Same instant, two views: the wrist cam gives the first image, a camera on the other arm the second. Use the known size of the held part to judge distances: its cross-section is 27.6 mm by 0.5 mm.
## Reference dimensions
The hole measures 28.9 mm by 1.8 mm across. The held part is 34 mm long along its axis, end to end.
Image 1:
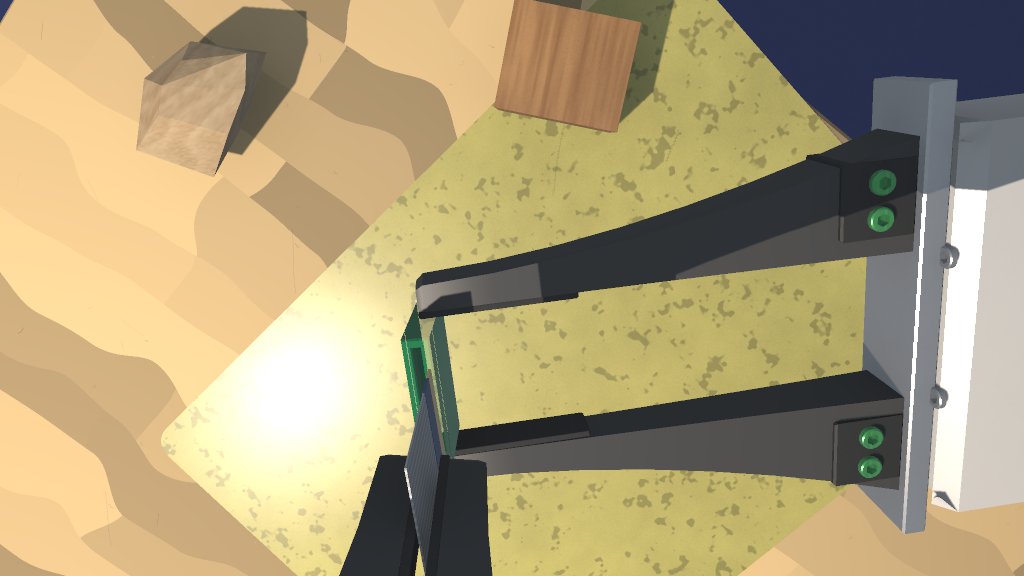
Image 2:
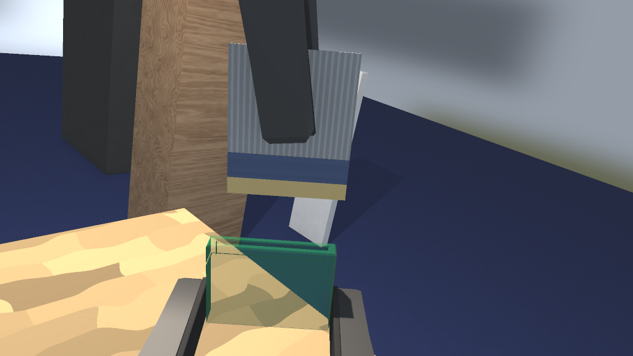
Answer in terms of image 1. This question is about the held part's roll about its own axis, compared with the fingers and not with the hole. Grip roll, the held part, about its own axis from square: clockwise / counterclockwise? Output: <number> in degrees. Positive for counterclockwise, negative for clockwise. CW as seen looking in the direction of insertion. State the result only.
+11.7
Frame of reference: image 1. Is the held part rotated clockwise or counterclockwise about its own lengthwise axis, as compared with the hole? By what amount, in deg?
counterclockwise, 0.9°
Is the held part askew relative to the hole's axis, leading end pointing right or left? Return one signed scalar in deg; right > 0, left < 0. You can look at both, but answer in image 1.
-1.2
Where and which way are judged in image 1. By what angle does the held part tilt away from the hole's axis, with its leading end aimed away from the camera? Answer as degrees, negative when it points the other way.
+0.4
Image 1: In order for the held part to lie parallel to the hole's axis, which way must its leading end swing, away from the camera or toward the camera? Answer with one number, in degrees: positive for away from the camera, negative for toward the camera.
-0.4
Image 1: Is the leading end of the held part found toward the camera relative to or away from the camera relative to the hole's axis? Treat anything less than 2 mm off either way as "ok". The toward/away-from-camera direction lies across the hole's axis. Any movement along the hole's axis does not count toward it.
toward
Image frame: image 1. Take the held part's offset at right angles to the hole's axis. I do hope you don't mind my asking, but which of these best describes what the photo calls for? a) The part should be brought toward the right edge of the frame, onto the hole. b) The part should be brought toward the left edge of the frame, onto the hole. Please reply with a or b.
b
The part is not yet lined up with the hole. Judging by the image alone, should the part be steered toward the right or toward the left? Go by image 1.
Toward the left
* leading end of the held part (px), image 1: (441, 435)
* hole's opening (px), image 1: (426, 411)
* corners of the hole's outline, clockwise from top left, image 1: (411, 348), (420, 348), (440, 471), (431, 471)
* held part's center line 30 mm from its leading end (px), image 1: (423, 534)
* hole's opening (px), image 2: (272, 244)
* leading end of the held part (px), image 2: (286, 196)
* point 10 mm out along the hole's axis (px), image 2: (274, 209)
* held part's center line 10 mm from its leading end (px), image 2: (288, 156)
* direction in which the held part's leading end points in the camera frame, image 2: [-0.08, 0.92, 0.38]
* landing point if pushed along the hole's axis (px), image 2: (282, 256)
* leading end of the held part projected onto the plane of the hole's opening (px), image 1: (449, 396)
